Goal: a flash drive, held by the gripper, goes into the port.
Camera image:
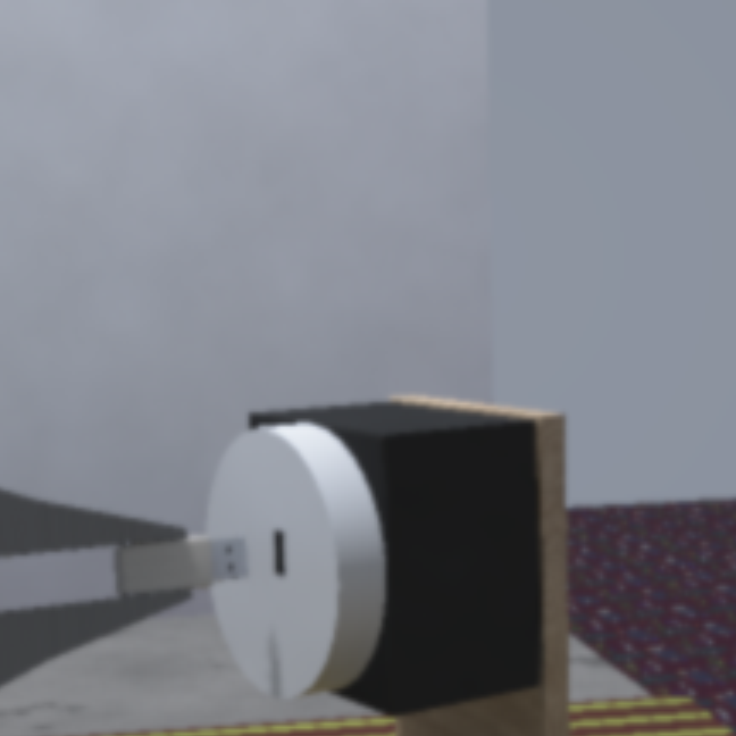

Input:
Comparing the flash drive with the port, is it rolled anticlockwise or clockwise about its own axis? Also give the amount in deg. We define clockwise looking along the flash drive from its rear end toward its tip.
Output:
Can't tell exactly from this view: probably between 13° clockwise and 27° anticlockwise. I'd look again from closer, or from another side.
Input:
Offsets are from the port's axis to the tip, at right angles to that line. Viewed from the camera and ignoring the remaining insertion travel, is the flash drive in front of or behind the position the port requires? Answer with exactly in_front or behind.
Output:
behind
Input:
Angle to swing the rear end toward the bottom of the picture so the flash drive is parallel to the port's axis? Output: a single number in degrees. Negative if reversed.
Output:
1
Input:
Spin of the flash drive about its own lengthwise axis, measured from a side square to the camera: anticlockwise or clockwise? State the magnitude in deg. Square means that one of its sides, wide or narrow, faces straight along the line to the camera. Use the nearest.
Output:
Hard to tell from this view: somewhere between 35° clockwise and 4° anticlockwise. I'd look again from closer, or from another side.
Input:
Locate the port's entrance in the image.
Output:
(279, 553)
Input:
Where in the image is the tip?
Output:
(244, 557)
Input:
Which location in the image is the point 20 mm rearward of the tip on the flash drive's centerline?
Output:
(182, 564)
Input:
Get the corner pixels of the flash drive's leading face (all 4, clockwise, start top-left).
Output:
(239, 537), (245, 536), (249, 577), (243, 577)
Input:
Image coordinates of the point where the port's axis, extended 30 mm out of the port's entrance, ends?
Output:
(189, 565)
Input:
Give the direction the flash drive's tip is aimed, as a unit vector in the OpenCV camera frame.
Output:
[0.86, -0.01, 0.52]
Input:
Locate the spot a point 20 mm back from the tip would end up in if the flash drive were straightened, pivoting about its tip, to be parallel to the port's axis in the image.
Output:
(184, 565)
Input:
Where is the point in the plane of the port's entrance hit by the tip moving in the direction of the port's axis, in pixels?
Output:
(269, 553)
